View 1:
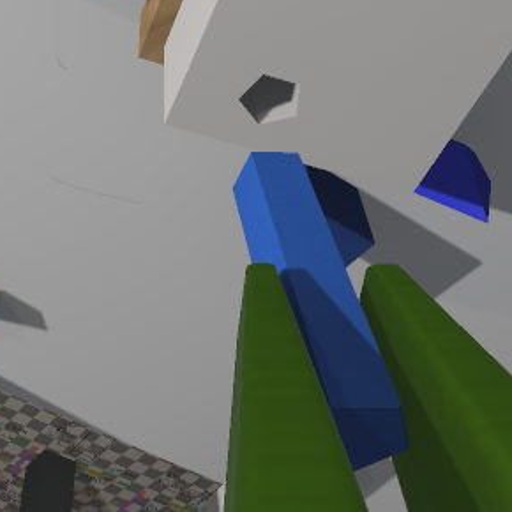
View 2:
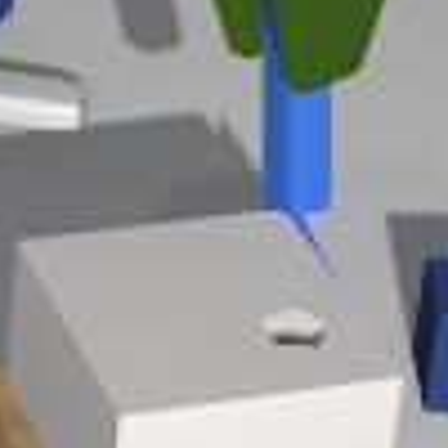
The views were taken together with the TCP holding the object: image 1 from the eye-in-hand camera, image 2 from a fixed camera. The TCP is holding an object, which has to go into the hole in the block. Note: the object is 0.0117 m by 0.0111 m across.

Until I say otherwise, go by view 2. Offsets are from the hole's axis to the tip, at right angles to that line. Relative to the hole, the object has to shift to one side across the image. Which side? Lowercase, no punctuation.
right
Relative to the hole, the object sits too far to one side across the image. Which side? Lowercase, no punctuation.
left
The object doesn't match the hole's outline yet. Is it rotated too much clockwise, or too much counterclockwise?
It's rotated too much counterclockwise.
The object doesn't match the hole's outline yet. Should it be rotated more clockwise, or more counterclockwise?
It should be rotated more clockwise.
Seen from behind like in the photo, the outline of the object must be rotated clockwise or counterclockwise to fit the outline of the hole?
clockwise
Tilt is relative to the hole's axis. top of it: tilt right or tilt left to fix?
right
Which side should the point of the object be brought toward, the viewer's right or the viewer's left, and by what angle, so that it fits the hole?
The viewer's left, 6°
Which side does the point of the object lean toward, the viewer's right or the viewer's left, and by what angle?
The viewer's right, 6°
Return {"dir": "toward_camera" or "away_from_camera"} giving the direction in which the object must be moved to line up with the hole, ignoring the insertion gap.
{"dir": "away_from_camera"}
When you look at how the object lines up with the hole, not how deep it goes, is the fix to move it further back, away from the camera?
Yes
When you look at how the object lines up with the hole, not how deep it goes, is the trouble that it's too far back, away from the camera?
No
